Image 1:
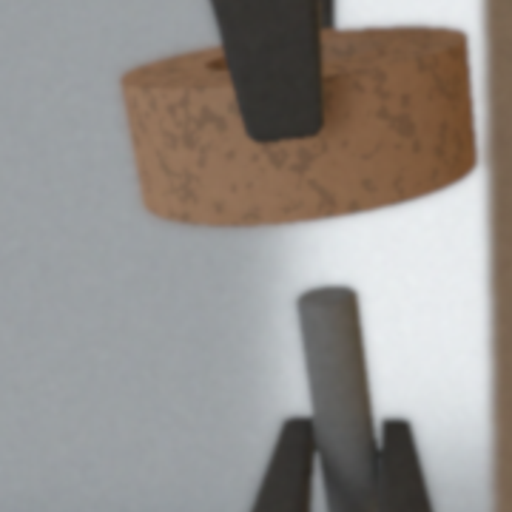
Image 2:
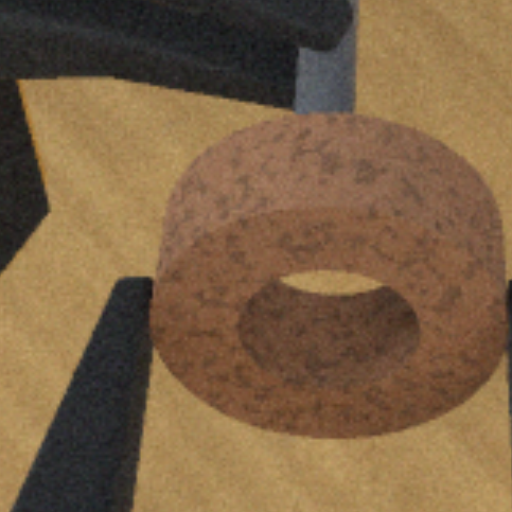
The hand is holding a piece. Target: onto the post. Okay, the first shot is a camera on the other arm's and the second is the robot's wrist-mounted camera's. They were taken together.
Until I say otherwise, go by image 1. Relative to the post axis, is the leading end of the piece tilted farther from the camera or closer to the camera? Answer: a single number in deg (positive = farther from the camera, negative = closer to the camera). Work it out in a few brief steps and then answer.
If it were straight, the piece would be seen about 78° from end-on
It's seen about 78° from end-on
Its back end leans 78 - 78 = 0°
Answer: 0
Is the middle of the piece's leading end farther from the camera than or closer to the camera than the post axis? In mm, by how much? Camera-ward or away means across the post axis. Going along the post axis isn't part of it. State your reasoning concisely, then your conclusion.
Image 1: leading end at (311, 181), post at (326, 292)
Image 2: leading end at (333, 237), post at (321, 160)
Let g be the gap along the axis, d the offset away from image 1's camera, and s the offset to the right in image 1
s ≈ 0.1 mm
In image 1 it looks 10.8 mm out along the axis: 0.96 g + 0.29 d = 10.8
In image 2 it looks 1.6 mm across the axis (right is positive): 0.99 d + 0.15 s = 1.6
Solving: g = 10.8 mm, d = 1.6 mm
Answer: Farther, 1.6 mm
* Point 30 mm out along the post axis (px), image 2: (308, 394)
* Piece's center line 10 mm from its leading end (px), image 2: (330, 315)
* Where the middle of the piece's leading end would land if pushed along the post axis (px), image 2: (337, 159)
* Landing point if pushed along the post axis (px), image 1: (326, 288)
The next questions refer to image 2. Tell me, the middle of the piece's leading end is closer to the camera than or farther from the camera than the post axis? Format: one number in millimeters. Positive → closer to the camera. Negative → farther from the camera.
0.2
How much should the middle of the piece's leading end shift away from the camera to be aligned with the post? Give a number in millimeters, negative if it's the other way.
0.2
